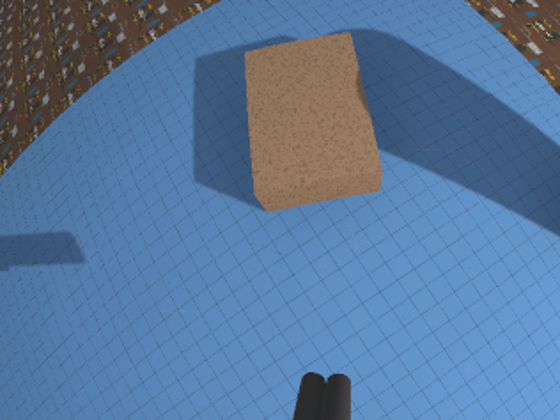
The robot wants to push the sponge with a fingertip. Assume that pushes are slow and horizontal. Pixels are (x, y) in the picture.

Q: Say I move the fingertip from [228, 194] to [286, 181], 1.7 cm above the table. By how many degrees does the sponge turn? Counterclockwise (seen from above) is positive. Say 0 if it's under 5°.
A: 16

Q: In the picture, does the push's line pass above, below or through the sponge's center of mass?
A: Below it
